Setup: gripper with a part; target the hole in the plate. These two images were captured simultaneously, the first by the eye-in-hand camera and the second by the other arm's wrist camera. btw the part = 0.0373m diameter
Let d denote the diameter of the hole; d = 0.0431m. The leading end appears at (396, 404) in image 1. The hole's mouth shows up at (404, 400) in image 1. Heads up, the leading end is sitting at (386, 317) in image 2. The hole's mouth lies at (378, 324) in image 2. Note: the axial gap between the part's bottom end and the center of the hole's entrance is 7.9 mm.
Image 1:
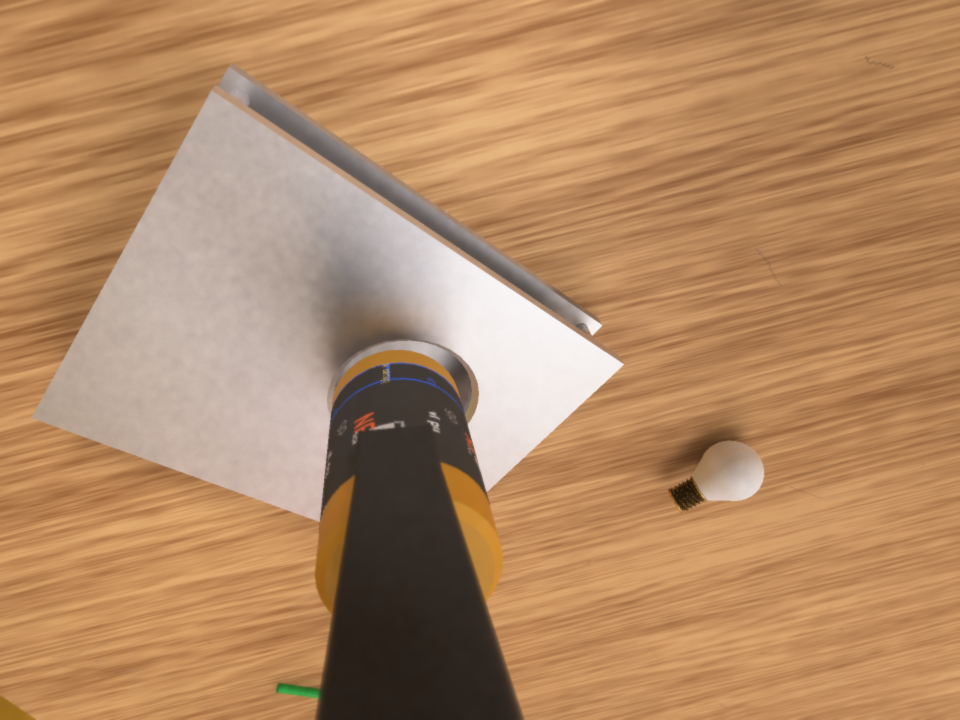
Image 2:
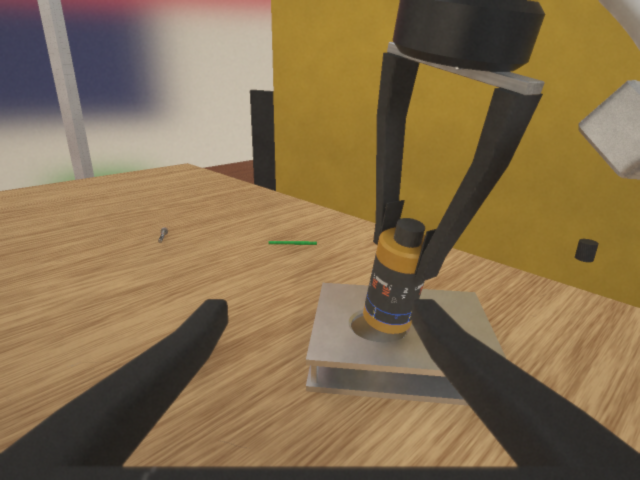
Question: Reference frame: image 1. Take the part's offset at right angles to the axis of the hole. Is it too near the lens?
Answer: Yes
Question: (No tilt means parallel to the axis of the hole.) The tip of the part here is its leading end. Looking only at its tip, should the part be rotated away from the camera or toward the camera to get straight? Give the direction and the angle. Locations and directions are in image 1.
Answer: Toward the camera, 12°
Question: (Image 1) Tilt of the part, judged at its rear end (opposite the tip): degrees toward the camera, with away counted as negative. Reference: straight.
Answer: 12°
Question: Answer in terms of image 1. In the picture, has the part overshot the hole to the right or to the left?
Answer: It has overshot to the left.
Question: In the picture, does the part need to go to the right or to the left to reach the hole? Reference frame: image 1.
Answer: It needs to go to the right.
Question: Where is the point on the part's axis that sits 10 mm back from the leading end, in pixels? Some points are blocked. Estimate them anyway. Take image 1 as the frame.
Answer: (398, 421)
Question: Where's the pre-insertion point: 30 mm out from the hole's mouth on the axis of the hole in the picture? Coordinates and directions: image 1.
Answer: (410, 471)
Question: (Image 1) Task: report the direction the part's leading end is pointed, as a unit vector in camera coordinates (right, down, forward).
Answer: [-0.15, -0.42, 0.89]
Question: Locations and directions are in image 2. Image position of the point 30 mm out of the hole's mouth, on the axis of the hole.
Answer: (381, 289)
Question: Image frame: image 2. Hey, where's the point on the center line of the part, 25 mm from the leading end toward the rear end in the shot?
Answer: (393, 292)
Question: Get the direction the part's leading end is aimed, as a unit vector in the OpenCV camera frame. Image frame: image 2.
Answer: [-0.11, 0.84, 0.53]
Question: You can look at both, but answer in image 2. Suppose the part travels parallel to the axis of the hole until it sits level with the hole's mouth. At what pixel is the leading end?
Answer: (386, 326)
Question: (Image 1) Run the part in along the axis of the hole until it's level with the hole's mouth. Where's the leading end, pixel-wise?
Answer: (395, 387)
